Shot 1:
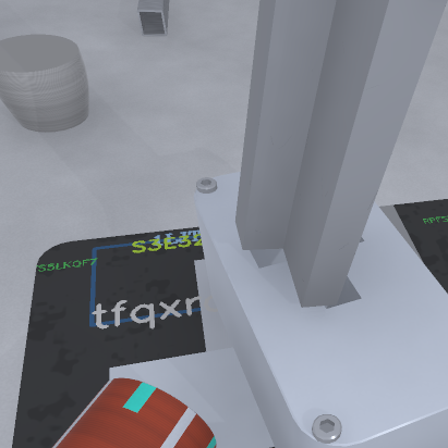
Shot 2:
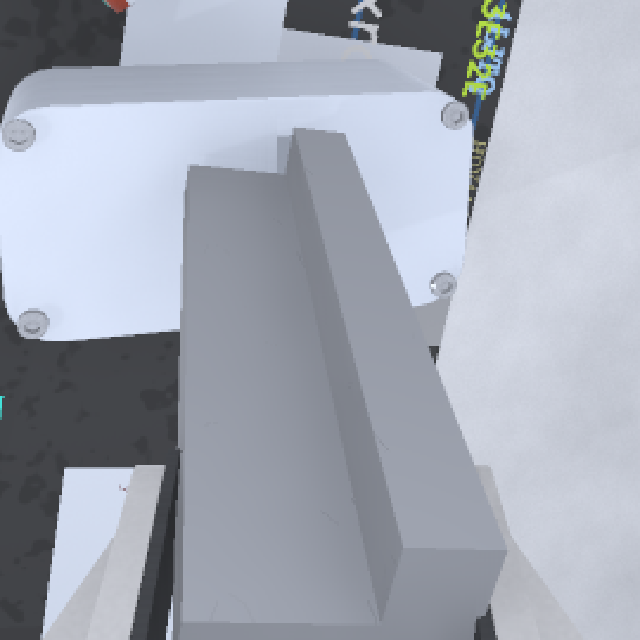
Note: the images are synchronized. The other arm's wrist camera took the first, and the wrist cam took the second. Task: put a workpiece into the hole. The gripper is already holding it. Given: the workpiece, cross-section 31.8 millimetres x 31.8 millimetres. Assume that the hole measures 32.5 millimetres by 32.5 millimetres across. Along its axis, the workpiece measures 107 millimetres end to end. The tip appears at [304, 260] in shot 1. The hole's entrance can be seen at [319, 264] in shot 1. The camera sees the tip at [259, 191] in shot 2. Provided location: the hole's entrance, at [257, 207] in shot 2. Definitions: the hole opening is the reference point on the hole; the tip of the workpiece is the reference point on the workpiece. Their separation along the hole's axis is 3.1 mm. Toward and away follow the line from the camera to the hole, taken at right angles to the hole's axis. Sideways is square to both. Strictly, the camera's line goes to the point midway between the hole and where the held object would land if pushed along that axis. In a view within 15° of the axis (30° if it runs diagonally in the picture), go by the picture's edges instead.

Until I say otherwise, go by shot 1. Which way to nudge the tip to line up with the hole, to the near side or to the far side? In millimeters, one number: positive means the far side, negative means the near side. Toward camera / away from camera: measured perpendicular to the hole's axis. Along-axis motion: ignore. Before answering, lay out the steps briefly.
Shot 1: tip at [304, 260], hole at [319, 264]
Shot 2: tip at [259, 191], hole at [257, 207]
Let g be the gap along the axis, d the offset away from shot 1's camera, and s the offset to the right in shot 1
s ≈ -4.4 mm
In shot 1 it looks 0.8 mm out along the axis: 0.73 g + 0.68 d + 0.01 s = 0.8
In shot 2 it looks 2.1 mm across the axis (right is positive): 0.63 d - 0.78 s = 2.1
Solving: g = 3.1 mm, d = -2.1 mm
=> +2.1

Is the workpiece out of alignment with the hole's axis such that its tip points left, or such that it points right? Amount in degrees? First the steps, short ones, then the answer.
Tip at [304, 260]
50 mm back along its center line: [348, 91]
If it were straight, that would be at [305, 77]
The difference has a component of 43.8 px right
At about 4.96 px/mm, that's 43.8 / 4.96 = 8.8 mm
Its back end leans asin(8.8 / 50) = 10° that way, so its tip points left
=> 10° left

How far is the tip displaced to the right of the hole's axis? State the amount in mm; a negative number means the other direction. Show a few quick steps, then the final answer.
Tip at [304, 260], hole at [319, 264]
Gap along the axis ≈ 3.1 mm
Pushed straight in, it lands at [304, 268]
Its miss has a component of 15.7 px left
Scale that way ≈ 3.61 px/mm
Offset = 15.7 / 3.61 = 4.3 mm
=> -4.3

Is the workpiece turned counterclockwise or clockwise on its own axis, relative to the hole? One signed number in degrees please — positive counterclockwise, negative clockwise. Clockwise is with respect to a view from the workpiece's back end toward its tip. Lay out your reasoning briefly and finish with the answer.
Across its tip, its midline runs from [245, 263] to [357, 257]
Matched to the hole, that would run from [247, 269] to [355, 252]
So it's rolled about 7° clockwise
=> -7

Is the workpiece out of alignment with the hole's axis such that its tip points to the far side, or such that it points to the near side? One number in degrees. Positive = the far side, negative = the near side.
+4

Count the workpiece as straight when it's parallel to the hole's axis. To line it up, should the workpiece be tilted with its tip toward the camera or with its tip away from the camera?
Tilt it 4° with its tip toward the camera.

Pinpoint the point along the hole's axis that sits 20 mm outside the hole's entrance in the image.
[321, 205]

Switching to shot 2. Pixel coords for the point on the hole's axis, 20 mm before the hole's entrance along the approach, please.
[276, 241]

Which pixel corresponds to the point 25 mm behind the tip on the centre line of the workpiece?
[268, 251]

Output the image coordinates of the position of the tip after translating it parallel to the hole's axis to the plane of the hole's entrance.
[256, 187]
